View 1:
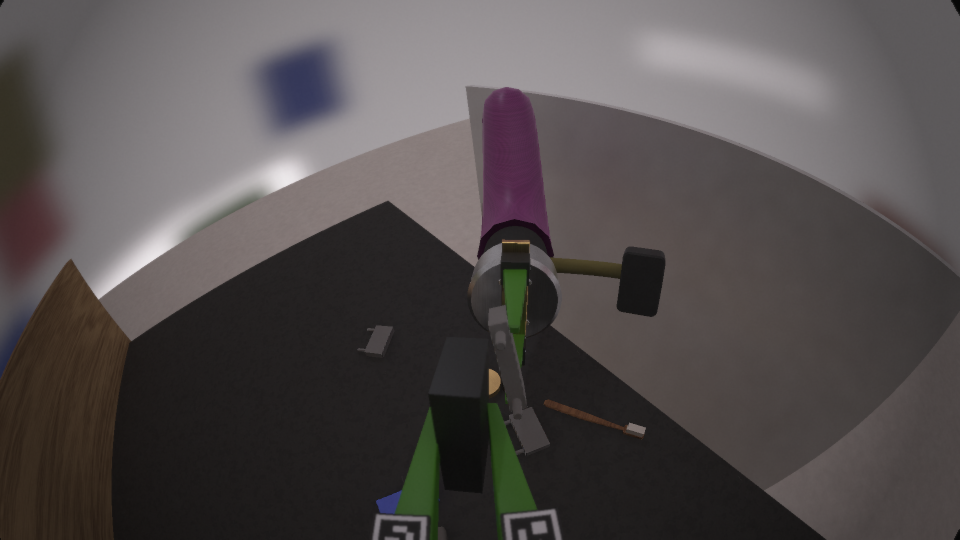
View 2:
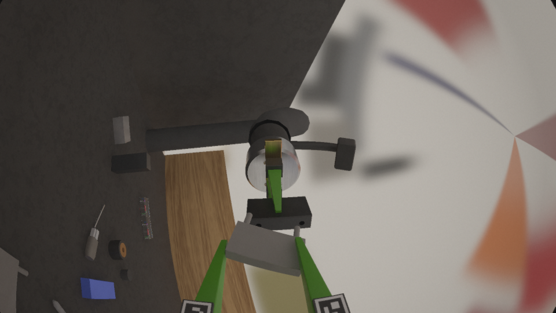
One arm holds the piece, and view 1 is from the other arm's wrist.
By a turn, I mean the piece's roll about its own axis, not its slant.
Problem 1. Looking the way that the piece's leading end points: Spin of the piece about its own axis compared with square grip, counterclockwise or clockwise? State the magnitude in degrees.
Clockwise, 13 degrees

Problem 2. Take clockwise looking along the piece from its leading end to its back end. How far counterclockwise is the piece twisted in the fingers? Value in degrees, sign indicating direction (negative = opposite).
13

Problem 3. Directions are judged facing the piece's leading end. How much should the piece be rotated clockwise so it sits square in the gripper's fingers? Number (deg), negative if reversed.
13

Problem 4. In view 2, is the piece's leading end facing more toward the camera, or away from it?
Away
